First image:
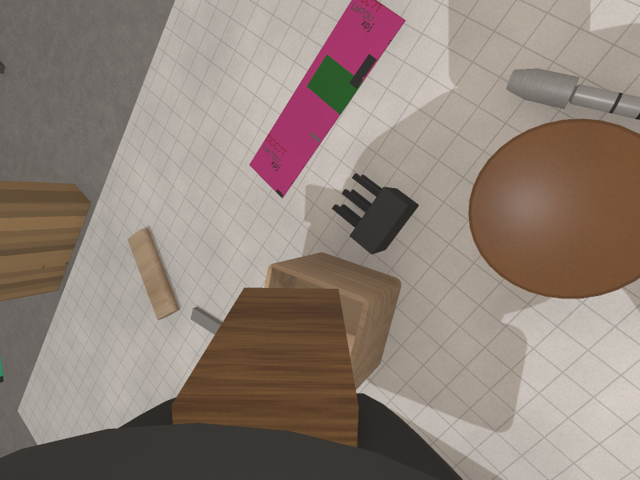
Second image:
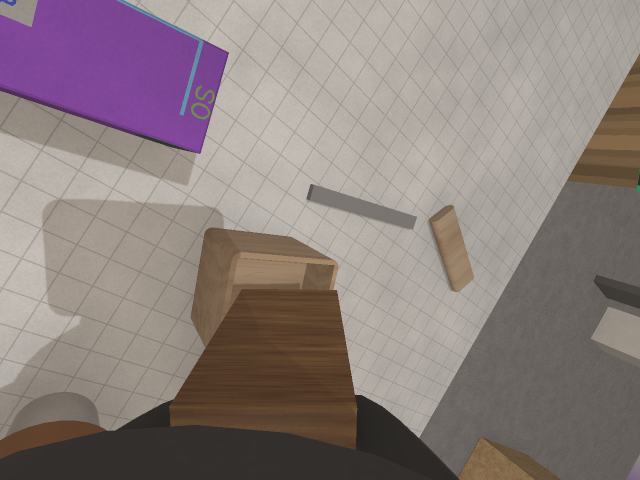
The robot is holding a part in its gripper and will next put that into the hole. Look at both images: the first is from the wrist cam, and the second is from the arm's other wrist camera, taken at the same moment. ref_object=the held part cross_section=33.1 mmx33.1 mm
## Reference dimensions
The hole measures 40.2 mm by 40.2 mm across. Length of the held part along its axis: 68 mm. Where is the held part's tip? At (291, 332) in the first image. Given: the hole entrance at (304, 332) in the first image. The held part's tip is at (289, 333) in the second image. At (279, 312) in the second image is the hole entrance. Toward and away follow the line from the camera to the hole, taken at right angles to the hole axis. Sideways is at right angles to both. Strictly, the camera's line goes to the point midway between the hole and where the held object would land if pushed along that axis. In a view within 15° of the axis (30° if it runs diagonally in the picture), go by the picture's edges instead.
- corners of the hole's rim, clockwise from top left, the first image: (272, 267), (363, 303), (338, 402), (254, 357)
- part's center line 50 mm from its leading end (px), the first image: (276, 424)
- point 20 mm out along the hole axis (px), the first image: (274, 350)
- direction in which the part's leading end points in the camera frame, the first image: [-0.01, -0.19, 0.98]
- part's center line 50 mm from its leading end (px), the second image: (274, 426)
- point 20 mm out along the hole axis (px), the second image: (303, 336)
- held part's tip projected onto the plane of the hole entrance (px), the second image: (277, 321)
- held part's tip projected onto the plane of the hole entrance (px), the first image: (306, 324)
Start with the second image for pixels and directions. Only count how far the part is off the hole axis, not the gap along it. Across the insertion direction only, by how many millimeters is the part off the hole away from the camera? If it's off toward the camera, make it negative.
+2.4 mm
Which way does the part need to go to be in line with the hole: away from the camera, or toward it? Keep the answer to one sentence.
It needs to go toward the camera.
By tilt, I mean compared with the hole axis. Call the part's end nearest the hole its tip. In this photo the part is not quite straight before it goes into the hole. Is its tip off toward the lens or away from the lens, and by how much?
Away from the lens, 22°
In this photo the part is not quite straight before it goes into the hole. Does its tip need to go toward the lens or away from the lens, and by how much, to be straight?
Toward the lens, 22°
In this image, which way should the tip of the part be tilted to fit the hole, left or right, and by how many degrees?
Left, 19 degrees
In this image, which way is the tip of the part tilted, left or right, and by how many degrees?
Right, 19 degrees
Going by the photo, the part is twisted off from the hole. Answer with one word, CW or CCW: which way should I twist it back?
CW
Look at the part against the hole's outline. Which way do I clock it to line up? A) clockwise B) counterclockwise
A
